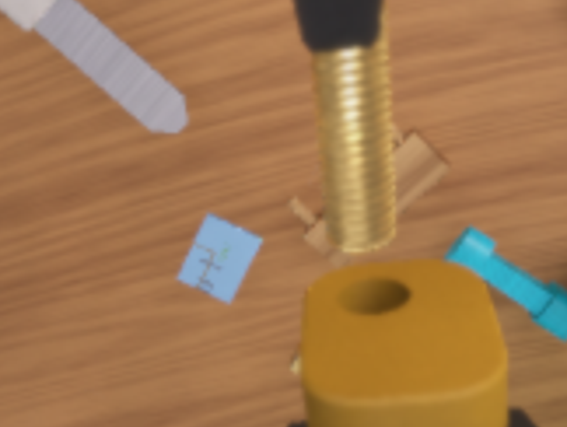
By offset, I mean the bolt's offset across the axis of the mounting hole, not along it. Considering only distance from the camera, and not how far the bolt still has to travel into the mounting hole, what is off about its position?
It is too close to the camera
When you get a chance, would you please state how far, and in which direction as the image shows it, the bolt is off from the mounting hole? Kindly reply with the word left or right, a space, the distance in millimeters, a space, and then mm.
left 1 mm
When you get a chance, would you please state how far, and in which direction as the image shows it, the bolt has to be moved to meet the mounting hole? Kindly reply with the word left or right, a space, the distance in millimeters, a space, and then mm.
right 1 mm
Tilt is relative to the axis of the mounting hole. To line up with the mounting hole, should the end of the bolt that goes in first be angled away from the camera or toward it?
toward
